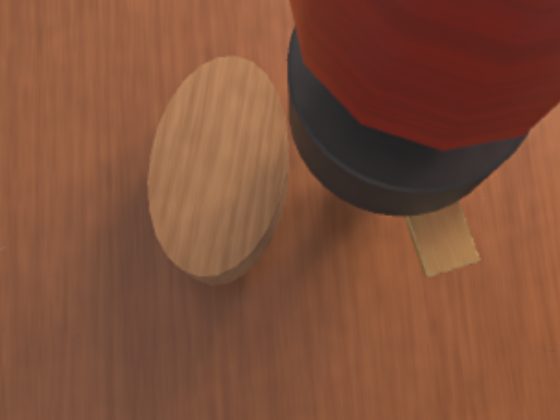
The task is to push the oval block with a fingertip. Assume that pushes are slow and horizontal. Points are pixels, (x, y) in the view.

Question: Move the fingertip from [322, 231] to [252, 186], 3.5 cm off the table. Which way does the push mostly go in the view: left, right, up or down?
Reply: left

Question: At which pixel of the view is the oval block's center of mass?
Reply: [222, 173]

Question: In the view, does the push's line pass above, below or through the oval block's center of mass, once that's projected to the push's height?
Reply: Through it

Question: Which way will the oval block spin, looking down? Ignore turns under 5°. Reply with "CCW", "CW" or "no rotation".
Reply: no rotation
